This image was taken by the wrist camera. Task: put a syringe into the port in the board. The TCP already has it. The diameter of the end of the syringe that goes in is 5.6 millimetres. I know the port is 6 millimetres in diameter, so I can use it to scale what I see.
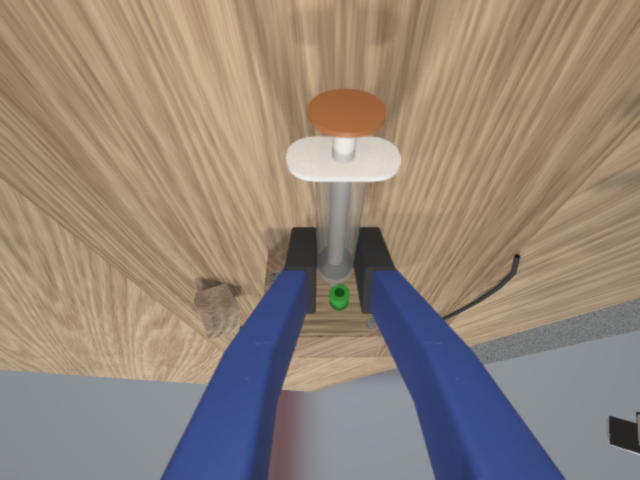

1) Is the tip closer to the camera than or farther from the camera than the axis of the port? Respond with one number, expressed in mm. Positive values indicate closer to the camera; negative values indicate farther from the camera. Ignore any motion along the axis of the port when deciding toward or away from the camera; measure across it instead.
2.9

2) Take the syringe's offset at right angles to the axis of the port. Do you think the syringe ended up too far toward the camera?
Yes

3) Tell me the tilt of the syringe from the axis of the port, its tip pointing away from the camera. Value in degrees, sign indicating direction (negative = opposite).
-2

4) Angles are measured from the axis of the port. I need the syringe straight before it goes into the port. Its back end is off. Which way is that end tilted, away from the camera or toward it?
Away from the camera.

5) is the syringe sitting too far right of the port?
no

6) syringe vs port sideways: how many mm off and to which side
3.3 mm, left

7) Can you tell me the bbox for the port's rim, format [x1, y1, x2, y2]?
[334, 287, 344, 297]

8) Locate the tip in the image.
x=333, y=282

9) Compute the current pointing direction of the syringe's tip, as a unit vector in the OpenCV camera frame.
[0.00, 0.58, 0.81]

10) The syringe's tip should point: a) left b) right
b

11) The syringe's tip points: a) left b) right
a

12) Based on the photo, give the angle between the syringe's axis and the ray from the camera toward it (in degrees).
28

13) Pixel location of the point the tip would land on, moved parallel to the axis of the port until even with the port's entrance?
x=333, y=297

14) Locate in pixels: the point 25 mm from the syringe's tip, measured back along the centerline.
x=335, y=256

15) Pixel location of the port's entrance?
x=339, y=292
